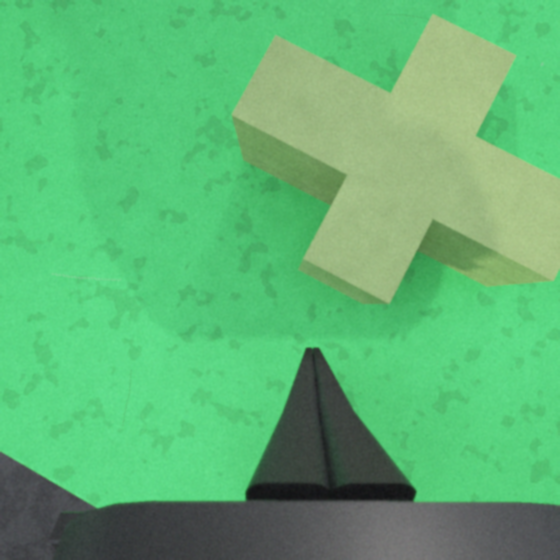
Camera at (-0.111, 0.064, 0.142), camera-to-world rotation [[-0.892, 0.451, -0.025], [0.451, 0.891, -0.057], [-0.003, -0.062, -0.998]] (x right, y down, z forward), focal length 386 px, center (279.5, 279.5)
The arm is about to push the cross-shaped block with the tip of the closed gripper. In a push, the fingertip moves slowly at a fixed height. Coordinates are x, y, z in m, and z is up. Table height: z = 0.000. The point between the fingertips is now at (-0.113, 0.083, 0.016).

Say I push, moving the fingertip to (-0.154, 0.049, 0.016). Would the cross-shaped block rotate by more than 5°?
No.

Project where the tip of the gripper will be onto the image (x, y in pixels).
(376, 206)
